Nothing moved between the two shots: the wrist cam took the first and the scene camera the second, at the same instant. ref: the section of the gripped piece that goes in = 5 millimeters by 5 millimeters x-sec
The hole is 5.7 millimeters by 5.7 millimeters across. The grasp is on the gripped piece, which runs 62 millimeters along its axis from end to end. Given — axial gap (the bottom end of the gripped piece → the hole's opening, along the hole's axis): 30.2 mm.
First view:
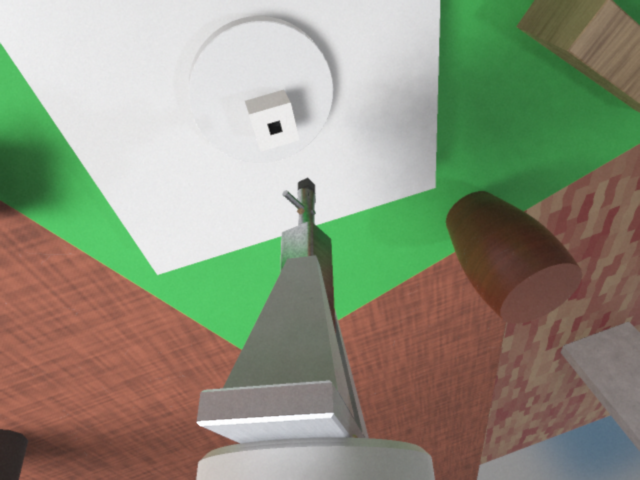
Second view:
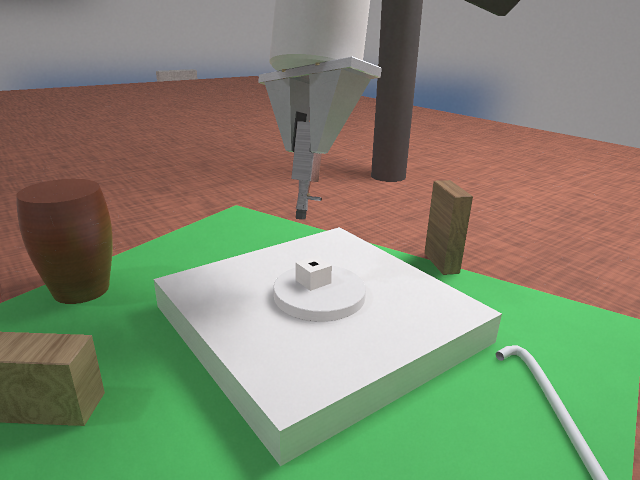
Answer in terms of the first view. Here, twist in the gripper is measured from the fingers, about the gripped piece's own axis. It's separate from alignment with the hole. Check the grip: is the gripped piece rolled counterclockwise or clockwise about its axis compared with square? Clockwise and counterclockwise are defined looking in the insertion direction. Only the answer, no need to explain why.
counterclockwise
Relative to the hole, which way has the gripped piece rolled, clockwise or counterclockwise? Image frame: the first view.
counterclockwise
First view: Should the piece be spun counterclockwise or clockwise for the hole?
Clockwise
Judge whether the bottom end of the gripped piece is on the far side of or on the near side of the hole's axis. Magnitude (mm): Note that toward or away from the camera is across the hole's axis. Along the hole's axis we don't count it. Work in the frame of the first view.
far side, 9.9 mm
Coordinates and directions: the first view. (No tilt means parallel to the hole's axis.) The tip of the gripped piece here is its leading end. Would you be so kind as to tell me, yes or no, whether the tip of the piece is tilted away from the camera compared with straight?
No
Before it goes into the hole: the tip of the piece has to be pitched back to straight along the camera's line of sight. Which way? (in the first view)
Away from the lens
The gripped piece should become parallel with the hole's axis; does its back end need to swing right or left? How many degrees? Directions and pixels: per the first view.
right, 17 degrees
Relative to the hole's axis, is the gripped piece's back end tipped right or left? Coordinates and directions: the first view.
left
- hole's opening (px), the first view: (275, 127)
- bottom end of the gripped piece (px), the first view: (306, 182)
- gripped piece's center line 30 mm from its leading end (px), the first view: (306, 248)
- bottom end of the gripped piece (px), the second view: (300, 219)
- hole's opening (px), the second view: (313, 263)
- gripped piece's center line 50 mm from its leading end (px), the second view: (309, 142)
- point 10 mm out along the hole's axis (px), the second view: (313, 250)
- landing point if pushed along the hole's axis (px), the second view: (300, 260)
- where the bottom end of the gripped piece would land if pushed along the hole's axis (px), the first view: (290, 144)
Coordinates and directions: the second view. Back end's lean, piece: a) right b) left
a
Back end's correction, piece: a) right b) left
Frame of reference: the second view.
b
